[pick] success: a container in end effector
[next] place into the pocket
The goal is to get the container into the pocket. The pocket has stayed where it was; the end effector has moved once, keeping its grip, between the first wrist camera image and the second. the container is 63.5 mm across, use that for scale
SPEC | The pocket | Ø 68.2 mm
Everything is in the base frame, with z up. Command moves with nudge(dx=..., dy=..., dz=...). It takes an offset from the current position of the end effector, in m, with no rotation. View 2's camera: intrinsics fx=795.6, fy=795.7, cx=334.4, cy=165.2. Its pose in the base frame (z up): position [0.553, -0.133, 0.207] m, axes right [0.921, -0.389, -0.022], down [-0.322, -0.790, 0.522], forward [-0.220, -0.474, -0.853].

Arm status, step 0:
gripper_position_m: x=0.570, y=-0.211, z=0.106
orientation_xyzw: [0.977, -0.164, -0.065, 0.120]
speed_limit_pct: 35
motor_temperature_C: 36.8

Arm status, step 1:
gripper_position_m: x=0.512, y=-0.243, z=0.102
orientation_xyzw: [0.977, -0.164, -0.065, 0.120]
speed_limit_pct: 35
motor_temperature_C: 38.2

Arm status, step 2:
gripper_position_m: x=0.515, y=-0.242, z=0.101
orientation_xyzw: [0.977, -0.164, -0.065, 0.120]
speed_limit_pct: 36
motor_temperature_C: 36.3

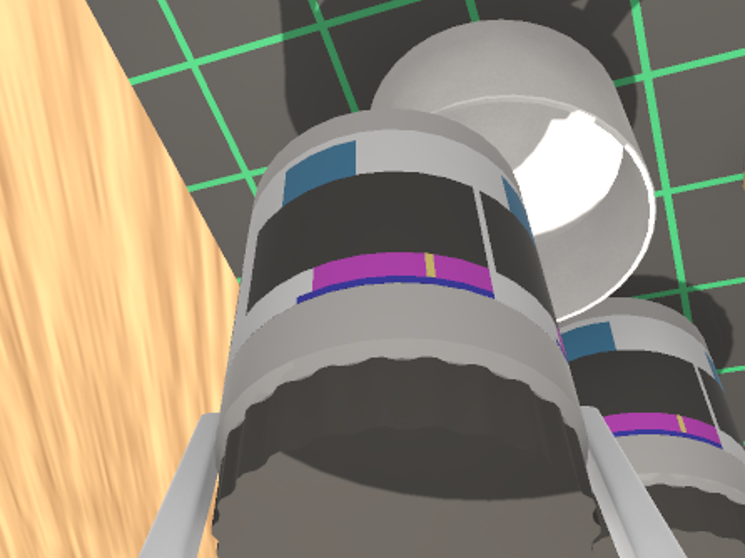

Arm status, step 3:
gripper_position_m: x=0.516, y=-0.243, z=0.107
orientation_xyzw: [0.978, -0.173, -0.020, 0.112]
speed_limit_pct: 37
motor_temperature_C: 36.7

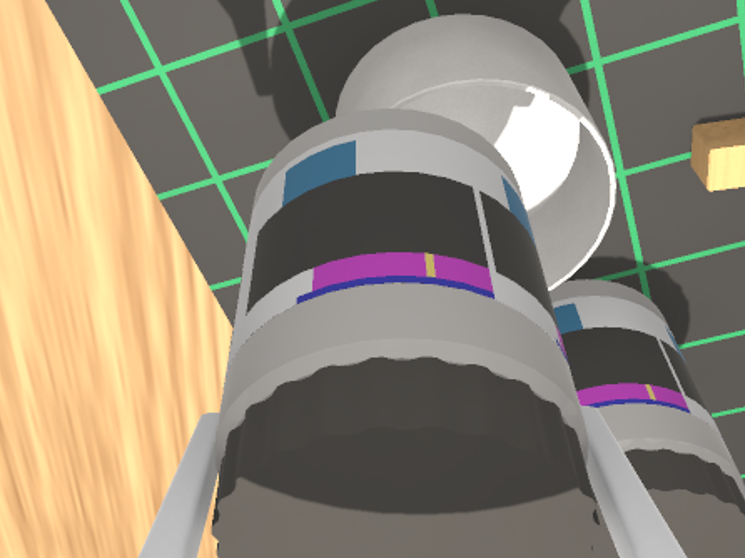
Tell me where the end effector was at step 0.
x=0.570, y=-0.211, z=0.106
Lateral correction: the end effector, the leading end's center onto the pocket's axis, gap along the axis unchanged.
nudge(dx=0.019, dy=-0.012, dz=0.000)
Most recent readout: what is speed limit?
37%
